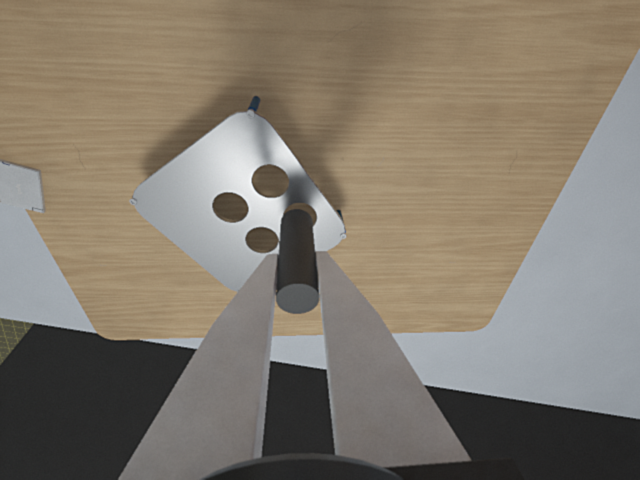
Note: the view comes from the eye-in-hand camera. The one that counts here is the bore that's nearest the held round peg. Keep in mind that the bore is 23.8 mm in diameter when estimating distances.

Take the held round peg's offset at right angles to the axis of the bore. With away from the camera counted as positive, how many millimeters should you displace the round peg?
2.2 mm

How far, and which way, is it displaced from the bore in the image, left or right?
2.3 mm left
